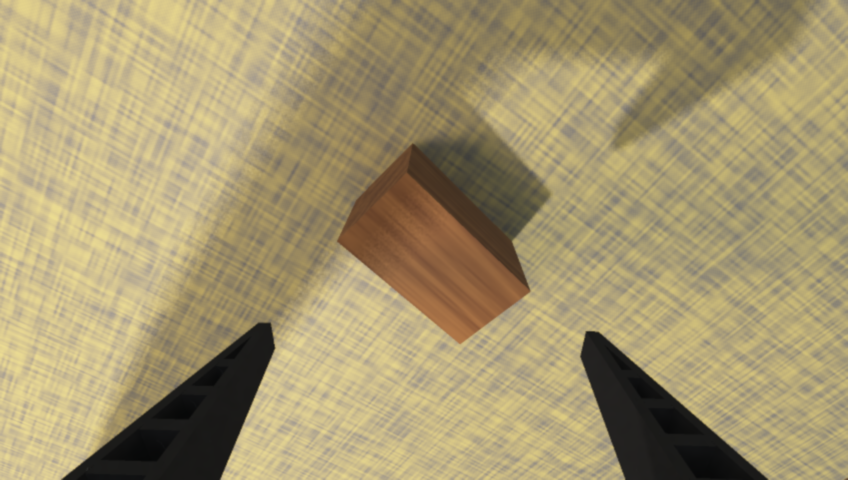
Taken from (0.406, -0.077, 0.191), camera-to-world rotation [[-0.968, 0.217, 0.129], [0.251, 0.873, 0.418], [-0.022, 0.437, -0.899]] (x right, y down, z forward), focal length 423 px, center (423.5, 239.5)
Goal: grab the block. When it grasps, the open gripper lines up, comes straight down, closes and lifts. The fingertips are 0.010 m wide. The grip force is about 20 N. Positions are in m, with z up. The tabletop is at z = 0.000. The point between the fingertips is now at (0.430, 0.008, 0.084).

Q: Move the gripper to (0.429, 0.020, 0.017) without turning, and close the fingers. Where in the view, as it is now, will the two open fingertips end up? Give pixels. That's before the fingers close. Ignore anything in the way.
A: (332, 265) and (541, 270)

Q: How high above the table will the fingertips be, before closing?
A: 0.017 m

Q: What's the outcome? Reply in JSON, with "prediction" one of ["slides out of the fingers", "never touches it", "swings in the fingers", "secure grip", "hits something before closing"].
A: {"prediction": "secure grip"}
